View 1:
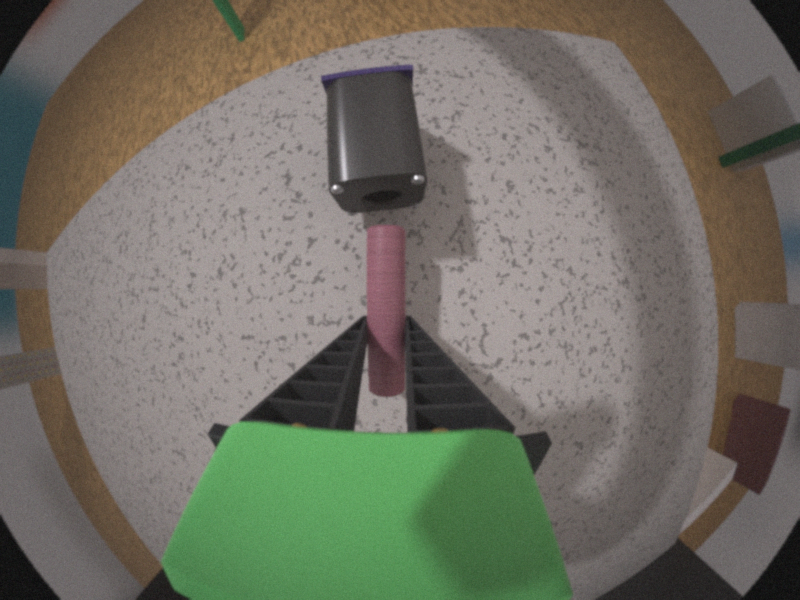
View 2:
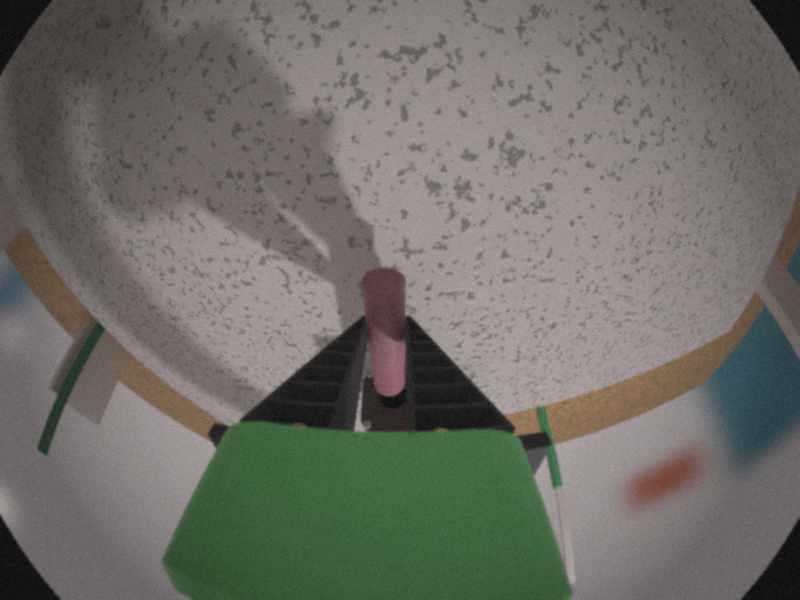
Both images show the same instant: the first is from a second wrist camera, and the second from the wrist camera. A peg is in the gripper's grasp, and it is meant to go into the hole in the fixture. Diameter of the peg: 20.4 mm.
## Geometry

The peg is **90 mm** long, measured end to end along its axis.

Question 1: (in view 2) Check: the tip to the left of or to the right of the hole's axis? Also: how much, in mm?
0 mm
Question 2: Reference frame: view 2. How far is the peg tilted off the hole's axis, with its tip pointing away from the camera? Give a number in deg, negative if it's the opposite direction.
-1.3
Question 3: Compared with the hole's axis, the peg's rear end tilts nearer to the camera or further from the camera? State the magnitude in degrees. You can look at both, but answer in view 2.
1.3° further
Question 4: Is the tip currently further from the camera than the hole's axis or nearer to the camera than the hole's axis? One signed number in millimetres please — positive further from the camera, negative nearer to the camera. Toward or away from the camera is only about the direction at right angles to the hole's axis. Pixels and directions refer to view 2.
0
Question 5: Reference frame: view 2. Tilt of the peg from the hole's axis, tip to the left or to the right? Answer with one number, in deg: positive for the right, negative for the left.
-6.7
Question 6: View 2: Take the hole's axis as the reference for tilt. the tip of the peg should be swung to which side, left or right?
right
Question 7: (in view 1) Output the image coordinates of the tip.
(386, 227)
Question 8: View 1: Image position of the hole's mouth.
(382, 198)
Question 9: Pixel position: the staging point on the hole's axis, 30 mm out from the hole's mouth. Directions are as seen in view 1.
(388, 252)
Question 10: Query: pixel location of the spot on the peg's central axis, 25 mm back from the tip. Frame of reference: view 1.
(385, 274)
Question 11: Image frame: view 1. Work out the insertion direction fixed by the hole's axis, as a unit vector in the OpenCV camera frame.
[-0.11, -0.99, -0.01]
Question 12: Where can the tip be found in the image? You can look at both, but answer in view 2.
(389, 384)
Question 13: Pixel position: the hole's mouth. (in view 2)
(392, 394)
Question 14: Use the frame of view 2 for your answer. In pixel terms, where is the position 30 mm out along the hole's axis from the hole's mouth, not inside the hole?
(386, 374)
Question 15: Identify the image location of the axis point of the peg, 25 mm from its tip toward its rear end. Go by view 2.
(388, 362)
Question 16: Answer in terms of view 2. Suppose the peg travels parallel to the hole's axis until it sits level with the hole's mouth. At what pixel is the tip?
(392, 394)
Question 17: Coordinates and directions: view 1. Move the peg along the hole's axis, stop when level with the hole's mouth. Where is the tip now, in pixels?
(383, 198)
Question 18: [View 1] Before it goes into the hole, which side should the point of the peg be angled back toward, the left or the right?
It should be angled back toward the left.
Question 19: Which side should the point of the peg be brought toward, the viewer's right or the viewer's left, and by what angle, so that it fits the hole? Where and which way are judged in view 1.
The viewer's left, 6.0°
